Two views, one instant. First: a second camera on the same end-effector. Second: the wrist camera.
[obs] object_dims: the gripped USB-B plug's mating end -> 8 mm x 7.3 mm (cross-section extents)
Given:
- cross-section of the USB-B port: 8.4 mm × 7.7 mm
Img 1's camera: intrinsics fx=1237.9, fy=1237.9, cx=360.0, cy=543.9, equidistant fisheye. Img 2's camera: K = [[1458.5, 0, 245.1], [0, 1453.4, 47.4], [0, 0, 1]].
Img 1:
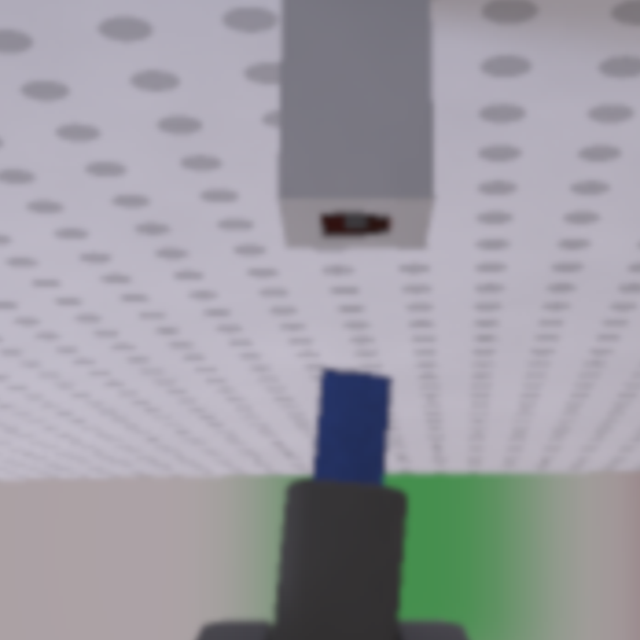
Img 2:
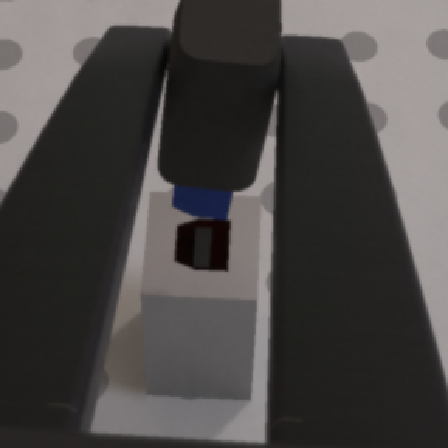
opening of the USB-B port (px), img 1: (356, 224)
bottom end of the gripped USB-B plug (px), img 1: (356, 380)
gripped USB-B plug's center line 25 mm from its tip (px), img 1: (336, 619)
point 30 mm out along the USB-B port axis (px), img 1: (356, 497)
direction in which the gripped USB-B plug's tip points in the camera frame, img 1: [0.08, -0.99, 0.14]
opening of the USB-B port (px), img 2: (202, 244)
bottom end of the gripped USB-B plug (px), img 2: (201, 191)
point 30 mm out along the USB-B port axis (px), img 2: (203, 121)
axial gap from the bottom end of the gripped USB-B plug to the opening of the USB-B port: 18.0 mm
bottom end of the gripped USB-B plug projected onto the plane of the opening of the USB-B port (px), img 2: (201, 260)
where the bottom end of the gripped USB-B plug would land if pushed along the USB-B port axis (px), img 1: (356, 217)
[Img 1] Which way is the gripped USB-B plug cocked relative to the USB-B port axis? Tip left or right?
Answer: right
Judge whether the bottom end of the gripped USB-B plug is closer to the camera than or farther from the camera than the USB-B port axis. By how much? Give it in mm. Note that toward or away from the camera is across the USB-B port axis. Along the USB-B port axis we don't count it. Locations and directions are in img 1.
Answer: closer, 2.6 mm
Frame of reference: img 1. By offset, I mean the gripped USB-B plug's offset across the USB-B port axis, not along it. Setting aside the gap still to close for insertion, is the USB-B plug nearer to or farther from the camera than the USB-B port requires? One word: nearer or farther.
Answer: nearer
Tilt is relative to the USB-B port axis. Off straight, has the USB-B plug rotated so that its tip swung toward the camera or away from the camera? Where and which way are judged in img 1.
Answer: Away from the camera
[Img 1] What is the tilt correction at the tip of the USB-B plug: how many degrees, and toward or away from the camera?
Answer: 4° toward the camera
